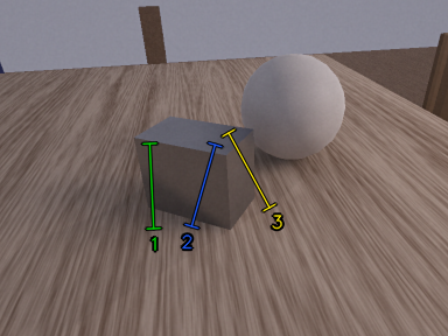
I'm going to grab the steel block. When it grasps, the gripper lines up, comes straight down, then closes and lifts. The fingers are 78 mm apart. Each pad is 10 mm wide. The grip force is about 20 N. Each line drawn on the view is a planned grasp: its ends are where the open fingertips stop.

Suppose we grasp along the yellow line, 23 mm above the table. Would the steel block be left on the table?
Yes
